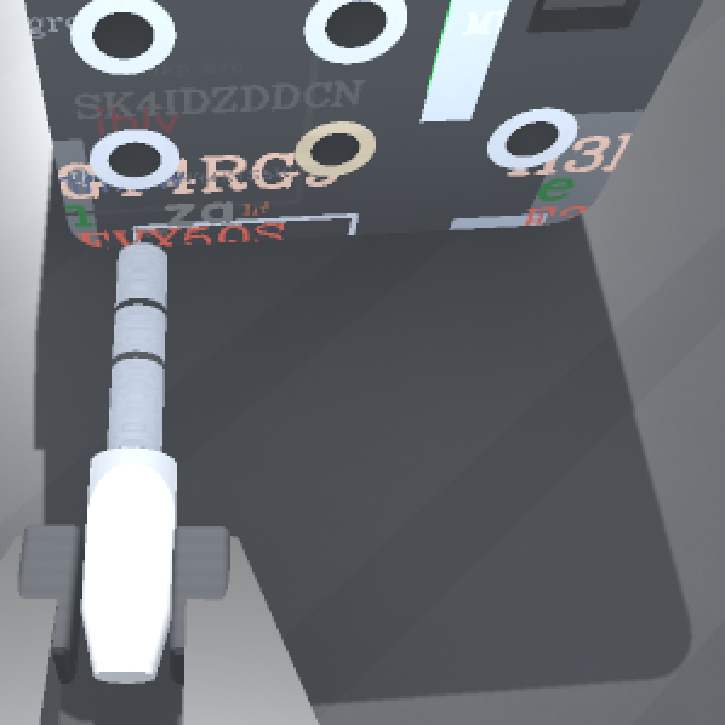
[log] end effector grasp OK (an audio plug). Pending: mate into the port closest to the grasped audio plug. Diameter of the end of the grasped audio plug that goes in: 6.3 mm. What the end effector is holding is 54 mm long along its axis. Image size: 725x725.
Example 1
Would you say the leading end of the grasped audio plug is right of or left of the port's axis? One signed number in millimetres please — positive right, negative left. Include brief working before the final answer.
Tip at (143, 252), port at (135, 160)
Gap along the axis ≈ 12.6 mm
Pushed straight in, it lands at (139, 175)
Its miss has a component of 3.5 px right
Scale that way ≈ 7.52 px/mm
Offset = 3.5 / 7.52 = 0.5 mm
Answer: 0.5
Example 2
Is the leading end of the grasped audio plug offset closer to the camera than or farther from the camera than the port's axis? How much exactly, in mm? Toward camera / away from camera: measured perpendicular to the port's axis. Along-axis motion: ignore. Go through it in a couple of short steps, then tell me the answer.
Tip at (143, 252), port at (135, 160)
Gap along the axis ≈ 12.6 mm
Pushed straight in, it lands at (139, 175)
Its miss has a component of 15.2 px farther from the camera
Scale that way ≈ 4.94 px/mm
Offset = 15.2 / 4.94 = 3.1 mm
Answer: 3.1 mm farther
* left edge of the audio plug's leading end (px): (126, 251)
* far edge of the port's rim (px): (135, 177)
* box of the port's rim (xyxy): [108, 142, 161, 177]
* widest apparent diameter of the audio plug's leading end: 34 px
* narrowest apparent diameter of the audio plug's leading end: 20 px
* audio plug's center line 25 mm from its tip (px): (135, 426)
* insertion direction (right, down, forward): [-0.08, -0.89, 0.45]
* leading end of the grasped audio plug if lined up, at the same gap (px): (139, 238)
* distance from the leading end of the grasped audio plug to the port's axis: 3.1 mm
